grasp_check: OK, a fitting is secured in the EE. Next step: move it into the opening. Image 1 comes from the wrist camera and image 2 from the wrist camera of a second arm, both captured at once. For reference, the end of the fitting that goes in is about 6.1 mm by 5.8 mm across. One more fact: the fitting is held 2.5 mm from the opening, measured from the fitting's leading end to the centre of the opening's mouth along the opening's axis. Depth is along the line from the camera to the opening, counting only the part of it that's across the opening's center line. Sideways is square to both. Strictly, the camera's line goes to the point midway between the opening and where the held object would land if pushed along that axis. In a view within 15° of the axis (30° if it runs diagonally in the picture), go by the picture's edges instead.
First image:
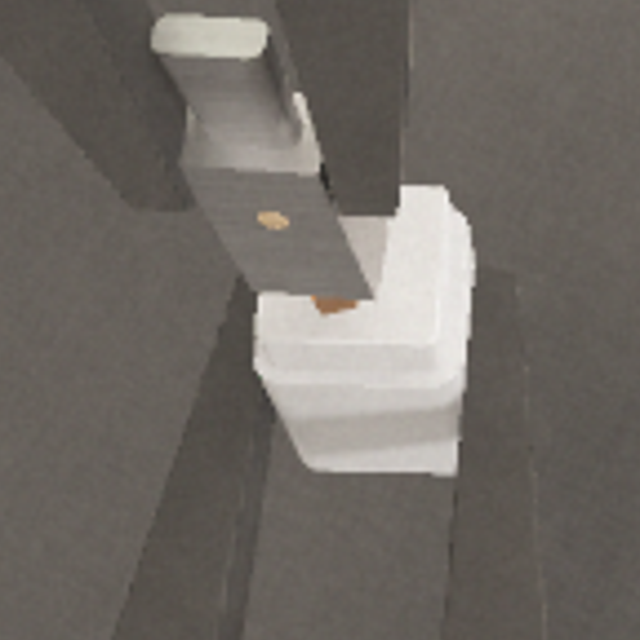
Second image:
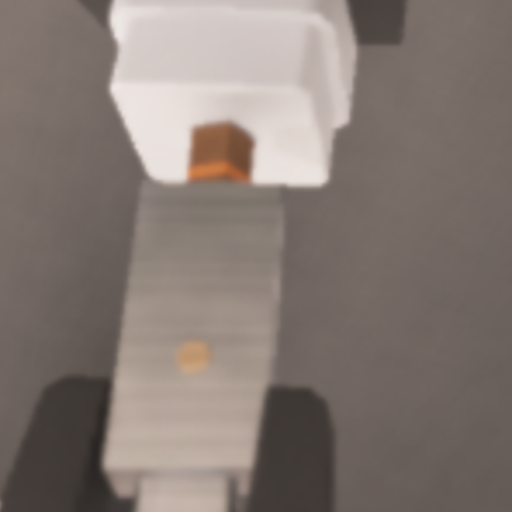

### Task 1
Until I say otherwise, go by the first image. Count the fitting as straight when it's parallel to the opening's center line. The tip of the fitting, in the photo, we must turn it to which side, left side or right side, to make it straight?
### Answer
left
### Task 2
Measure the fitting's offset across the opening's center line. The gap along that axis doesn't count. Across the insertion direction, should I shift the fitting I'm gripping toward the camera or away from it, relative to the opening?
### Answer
I should shift it away from the camera.
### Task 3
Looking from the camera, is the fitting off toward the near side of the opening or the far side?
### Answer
Near side
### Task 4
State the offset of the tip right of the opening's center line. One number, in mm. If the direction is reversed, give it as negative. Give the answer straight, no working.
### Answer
-2.5
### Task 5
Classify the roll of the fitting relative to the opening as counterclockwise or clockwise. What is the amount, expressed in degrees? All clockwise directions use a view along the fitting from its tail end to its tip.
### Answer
Clockwise, 5°
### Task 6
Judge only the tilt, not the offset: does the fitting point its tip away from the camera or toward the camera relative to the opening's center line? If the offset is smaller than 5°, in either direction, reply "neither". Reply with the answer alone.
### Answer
neither
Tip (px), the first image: [336, 290]
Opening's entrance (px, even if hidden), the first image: [352, 261]
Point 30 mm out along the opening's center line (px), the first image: [305, 115]
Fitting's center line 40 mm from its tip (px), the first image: [232, 83]
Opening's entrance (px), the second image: [224, 139]
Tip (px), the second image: [221, 137]
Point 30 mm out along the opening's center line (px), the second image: [174, 437]
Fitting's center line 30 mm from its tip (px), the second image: [191, 450]
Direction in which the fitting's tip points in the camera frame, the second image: [-0.03, -0.84, 0.55]
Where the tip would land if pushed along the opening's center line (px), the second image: [225, 115]
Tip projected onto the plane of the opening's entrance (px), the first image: [340, 300]
